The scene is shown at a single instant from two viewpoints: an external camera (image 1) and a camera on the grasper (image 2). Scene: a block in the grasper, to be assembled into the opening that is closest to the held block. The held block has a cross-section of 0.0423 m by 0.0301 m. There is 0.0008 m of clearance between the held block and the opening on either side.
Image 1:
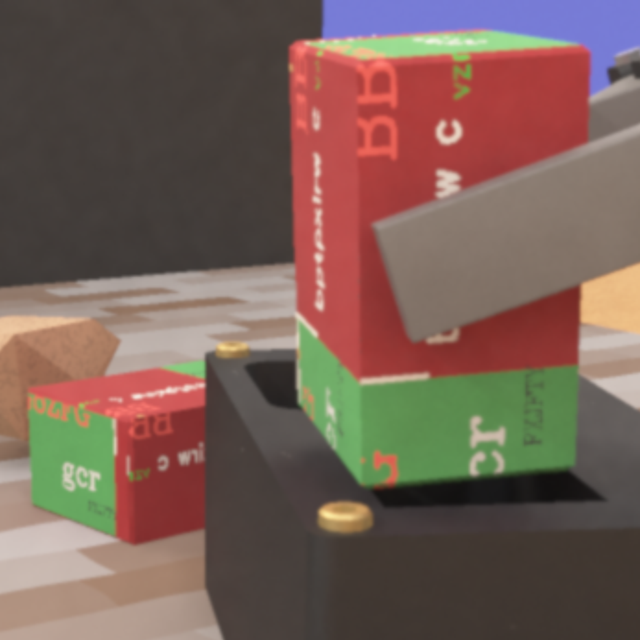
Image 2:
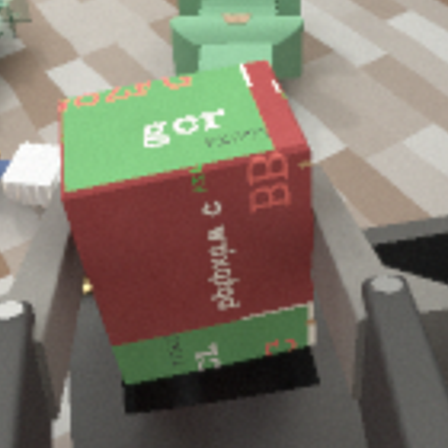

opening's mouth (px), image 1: x=456, y=464
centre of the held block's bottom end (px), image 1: x=426, y=437
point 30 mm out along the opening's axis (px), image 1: x=466, y=263
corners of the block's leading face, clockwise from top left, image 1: x=305, y=408, x=476, y=393, x=565, y=470, x=366, y=488
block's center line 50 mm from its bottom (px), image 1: x=427, y=91
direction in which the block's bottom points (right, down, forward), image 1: [0.05, 0.93, 0.36]
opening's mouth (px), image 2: x=213, y=343
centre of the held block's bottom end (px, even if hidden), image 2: x=208, y=316
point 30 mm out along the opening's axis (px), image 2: x=205, y=260
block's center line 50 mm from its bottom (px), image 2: x=178, y=146
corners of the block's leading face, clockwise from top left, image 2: x=117, y=289, x=278, y=255, x=309, y=344, x=129, y=382
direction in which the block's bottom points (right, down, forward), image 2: [0.10, 0.76, 0.65]
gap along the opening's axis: 4 mm
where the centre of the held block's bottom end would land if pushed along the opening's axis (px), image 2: x=209, y=326
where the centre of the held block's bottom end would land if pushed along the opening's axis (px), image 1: x=424, y=465
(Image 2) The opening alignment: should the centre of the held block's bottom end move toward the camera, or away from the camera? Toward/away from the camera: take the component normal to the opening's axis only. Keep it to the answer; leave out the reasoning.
toward
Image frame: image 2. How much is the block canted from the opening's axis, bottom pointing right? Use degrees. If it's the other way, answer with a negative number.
3
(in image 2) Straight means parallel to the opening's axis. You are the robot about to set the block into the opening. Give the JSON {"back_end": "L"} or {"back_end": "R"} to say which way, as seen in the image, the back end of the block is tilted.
{"back_end": "L"}
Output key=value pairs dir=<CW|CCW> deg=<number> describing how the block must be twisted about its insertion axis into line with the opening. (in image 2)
dir=CW deg=2
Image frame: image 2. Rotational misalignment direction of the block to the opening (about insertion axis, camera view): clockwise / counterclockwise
counterclockwise
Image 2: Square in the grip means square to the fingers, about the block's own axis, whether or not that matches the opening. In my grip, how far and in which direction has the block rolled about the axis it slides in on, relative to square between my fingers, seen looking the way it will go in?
7° counterclockwise
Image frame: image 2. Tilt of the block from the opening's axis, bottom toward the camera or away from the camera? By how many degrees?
toward, 3°
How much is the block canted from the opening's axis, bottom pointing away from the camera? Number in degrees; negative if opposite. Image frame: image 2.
-3
